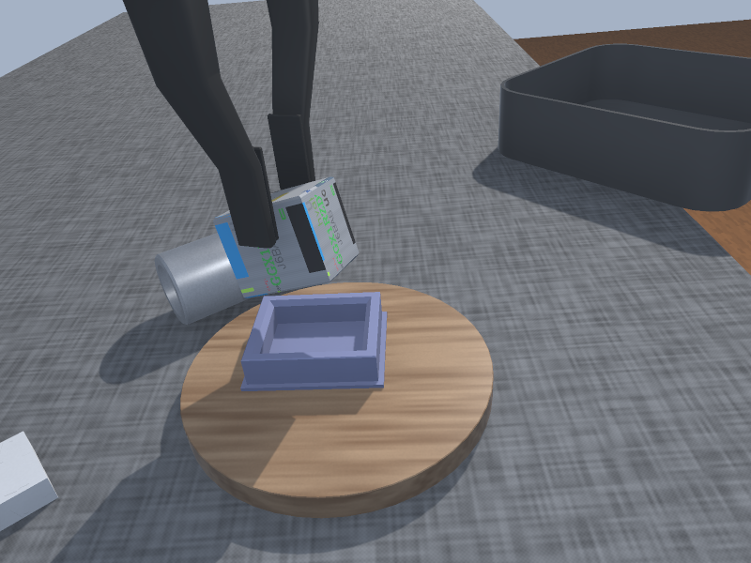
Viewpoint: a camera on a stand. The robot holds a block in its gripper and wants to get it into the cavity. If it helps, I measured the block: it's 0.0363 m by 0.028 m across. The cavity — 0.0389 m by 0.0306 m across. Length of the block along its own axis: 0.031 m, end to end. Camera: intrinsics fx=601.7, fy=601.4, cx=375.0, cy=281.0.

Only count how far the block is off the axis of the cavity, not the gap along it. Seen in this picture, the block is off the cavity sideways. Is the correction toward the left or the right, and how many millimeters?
Toward the right, 1.4 mm
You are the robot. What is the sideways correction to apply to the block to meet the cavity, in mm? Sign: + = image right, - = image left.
+1.4 mm
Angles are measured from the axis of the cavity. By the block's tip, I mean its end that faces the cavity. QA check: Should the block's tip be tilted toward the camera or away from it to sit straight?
The tip should be tilted 17° away from the camera.
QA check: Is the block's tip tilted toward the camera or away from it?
The tip is tilted 17° toward the camera.
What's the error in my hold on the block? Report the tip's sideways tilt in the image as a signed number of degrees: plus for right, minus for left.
10°
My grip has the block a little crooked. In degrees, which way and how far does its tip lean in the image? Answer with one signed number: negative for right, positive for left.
-10°
